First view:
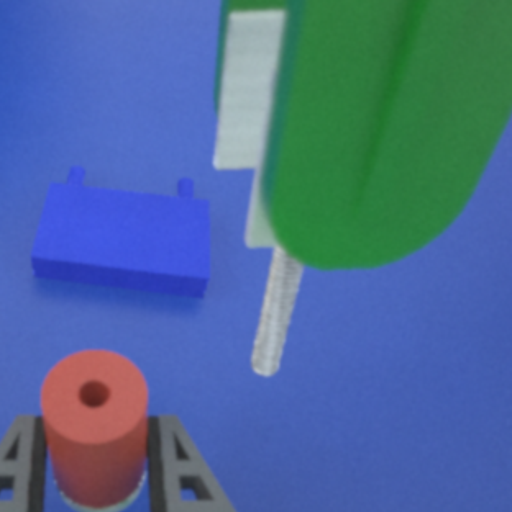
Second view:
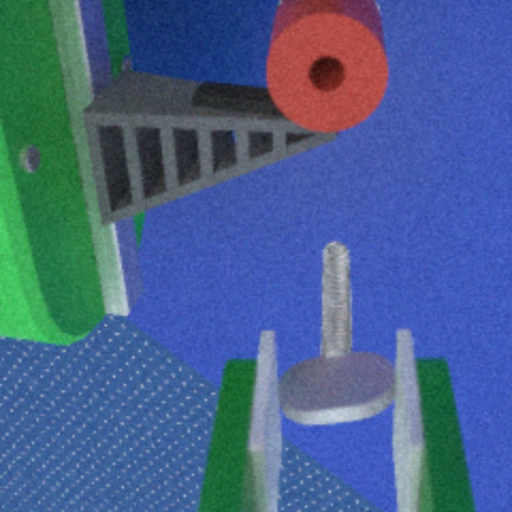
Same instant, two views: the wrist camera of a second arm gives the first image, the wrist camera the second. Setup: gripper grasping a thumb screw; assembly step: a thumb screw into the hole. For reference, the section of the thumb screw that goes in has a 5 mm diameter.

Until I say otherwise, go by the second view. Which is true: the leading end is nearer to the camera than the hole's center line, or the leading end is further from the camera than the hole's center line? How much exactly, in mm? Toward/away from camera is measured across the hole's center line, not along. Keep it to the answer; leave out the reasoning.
further, 32.3 mm

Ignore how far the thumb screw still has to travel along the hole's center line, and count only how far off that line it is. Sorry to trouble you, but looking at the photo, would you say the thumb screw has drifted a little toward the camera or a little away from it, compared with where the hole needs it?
away

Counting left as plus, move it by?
1.7 mm

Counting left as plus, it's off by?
-1.7 mm
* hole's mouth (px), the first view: (94, 392)
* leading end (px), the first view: (263, 365)
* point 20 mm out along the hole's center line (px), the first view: (89, 321)
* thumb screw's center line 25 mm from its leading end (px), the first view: (286, 267)
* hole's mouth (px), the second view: (327, 75)
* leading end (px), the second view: (336, 252)
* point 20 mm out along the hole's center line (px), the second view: (326, 123)
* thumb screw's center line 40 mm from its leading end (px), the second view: (337, 393)
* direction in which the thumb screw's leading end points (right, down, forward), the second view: [-0.01, -0.59, 0.81]
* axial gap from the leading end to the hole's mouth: 4.3 mm
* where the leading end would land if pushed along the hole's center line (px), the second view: (335, 240)
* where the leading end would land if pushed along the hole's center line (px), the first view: (260, 379)
